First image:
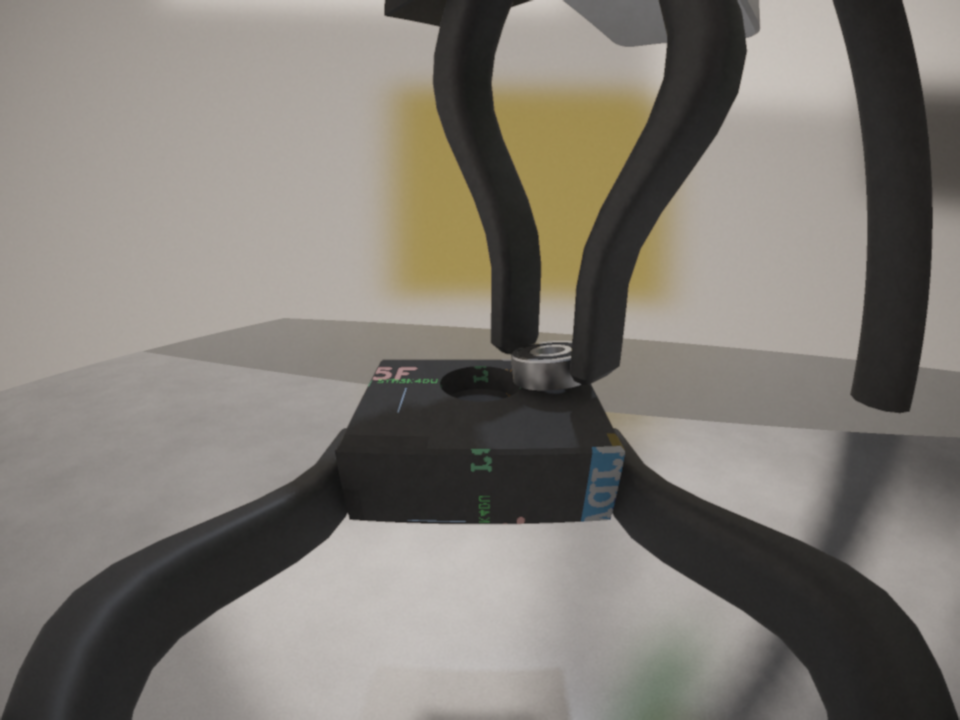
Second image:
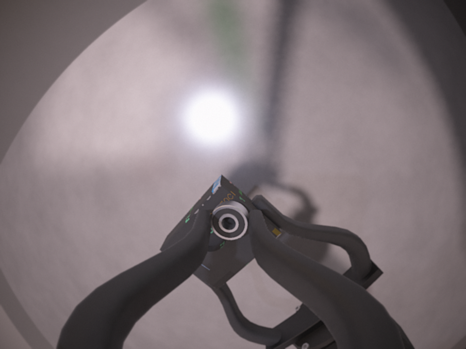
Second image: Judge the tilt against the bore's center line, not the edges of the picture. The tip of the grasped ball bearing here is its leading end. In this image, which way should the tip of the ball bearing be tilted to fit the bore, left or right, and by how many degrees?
Left, 10 degrees
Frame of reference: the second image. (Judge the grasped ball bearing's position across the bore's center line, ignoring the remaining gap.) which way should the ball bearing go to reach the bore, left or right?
left
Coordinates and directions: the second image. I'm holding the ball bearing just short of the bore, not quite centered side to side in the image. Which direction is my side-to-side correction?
Leftward.
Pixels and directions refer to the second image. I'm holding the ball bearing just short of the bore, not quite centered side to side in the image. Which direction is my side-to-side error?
Rightward.
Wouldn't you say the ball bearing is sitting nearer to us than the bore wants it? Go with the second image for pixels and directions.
Yes
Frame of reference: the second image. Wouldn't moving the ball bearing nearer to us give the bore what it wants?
No
